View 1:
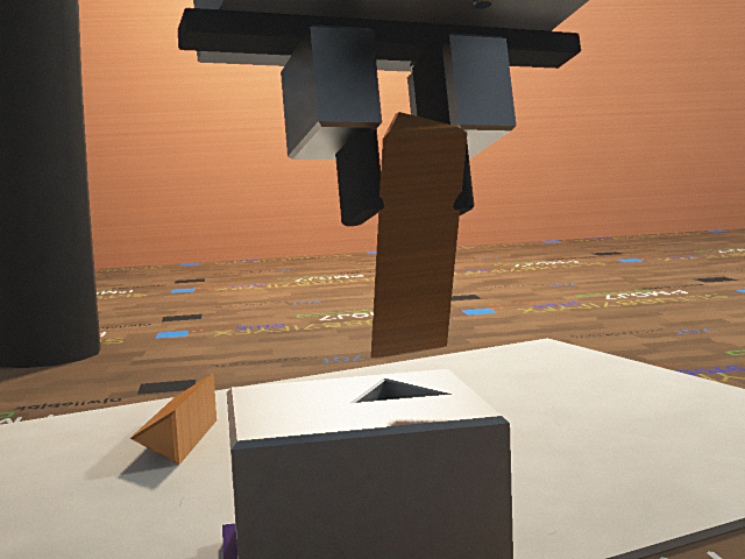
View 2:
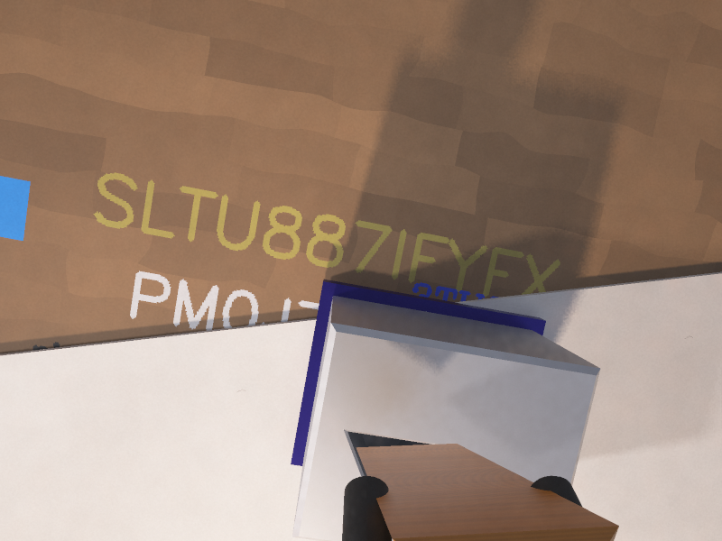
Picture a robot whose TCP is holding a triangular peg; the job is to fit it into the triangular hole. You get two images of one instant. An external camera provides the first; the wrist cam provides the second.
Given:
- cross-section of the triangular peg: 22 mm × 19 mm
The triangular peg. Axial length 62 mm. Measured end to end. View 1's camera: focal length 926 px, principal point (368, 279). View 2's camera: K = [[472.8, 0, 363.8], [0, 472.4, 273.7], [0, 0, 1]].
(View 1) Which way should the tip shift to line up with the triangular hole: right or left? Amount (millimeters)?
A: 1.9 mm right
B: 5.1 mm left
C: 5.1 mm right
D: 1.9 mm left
D
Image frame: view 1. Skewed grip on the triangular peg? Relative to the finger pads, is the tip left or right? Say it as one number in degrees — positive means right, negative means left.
4
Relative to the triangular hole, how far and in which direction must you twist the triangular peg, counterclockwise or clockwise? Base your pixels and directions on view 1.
Twist it 11° clockwise.
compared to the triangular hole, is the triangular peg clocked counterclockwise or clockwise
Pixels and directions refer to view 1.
counterclockwise
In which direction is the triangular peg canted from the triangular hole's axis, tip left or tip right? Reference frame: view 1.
left
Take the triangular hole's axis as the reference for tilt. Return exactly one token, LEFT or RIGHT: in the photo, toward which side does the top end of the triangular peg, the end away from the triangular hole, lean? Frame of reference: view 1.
RIGHT
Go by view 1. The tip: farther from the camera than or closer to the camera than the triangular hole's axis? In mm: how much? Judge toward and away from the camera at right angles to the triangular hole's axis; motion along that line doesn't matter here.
closer, 6.7 mm
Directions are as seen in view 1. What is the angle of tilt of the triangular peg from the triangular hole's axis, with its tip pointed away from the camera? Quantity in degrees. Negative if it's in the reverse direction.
18
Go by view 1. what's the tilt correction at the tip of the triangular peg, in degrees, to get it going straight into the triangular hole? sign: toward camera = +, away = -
+18°
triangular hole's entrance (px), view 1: (395, 391)
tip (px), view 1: (400, 344)
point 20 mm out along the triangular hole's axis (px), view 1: (392, 321)
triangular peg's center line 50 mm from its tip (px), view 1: (412, 168)
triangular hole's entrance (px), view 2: (395, 470)
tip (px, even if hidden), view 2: (407, 475)
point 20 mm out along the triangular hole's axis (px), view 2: (407, 521)
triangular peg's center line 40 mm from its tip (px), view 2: (455, 535)
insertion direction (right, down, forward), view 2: [-0.05, -0.11, 0.99]
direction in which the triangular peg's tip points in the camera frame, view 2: [-0.07, 0.21, 0.97]
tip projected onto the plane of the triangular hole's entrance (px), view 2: (398, 443)
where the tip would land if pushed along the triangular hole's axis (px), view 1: (402, 397)
